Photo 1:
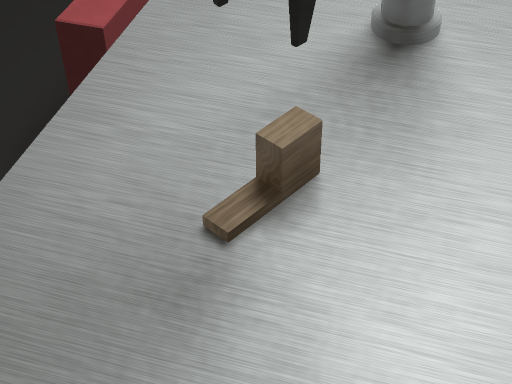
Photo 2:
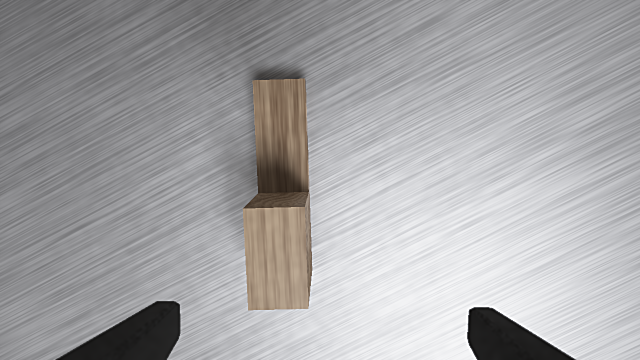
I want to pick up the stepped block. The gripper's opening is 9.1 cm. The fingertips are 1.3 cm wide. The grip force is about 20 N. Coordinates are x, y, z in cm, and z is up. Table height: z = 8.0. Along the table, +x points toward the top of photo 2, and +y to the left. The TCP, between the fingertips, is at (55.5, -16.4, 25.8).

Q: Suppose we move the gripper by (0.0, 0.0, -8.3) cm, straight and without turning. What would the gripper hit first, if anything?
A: Nothing

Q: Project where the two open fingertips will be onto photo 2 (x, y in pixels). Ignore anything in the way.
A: (234, 247) and (415, 250)

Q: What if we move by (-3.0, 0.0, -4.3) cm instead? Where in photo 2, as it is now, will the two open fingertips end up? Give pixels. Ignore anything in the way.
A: (216, 343) and (432, 347)

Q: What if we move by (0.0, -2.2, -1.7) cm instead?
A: (257, 298) and (514, 303)

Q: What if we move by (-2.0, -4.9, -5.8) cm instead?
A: (331, 307) and (534, 311)

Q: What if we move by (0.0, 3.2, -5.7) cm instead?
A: (150, 262) and (353, 266)

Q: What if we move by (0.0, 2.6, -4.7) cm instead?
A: (156, 270) and (371, 274)

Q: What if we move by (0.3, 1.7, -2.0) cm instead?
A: (151, 286) and (403, 291)

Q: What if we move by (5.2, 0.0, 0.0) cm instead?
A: (173, 155) and (474, 159)
